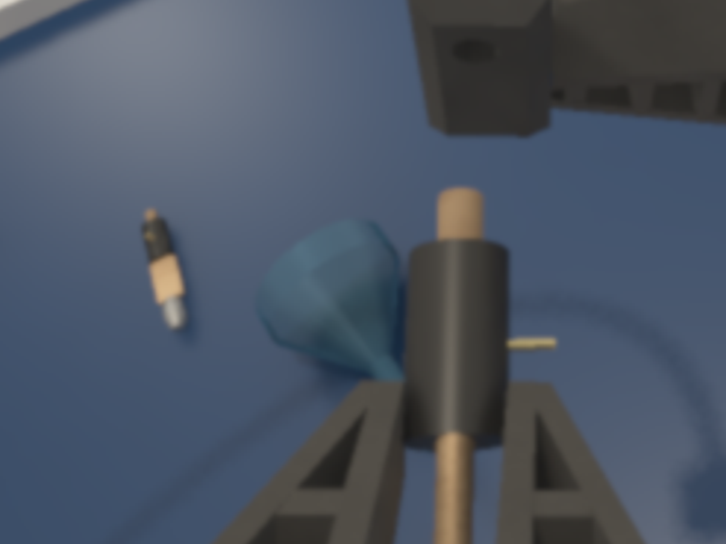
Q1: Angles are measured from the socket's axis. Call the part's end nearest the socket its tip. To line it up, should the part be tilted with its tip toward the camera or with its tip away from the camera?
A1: Tilt it 3° with its tip away from the camera.

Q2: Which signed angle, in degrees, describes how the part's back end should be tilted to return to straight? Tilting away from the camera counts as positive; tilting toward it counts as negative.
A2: -3°

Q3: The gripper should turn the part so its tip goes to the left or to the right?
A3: So the tip goes to the right.

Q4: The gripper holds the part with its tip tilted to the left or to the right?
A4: The tip is tilted to the left.

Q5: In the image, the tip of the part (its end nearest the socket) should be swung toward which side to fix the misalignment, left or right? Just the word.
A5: right

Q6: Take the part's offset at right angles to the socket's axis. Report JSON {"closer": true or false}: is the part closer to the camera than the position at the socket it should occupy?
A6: {"closer": false}

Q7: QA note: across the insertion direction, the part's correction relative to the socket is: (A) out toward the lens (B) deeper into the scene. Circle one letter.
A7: A
